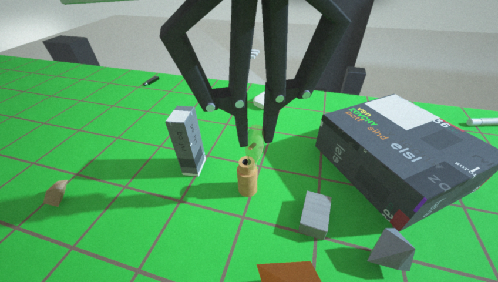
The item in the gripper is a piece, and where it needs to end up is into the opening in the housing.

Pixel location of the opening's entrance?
(246,162)
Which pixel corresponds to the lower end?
(251,166)
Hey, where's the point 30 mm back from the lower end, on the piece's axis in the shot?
(255,133)
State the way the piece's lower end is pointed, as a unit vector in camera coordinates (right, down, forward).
[-0.08, 0.79, 0.61]
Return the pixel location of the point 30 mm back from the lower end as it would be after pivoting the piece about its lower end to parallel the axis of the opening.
(251,135)
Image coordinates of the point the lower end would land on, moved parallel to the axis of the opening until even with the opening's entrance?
(251,170)
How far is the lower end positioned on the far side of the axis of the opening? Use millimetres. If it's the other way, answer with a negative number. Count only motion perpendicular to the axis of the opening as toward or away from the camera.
-8
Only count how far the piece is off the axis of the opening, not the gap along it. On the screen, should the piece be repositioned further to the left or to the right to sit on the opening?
It should be repositioned further to the left.
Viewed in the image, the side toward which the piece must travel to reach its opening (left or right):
Left
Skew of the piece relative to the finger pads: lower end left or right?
Left
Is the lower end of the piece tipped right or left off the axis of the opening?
Left
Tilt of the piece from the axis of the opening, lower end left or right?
Left
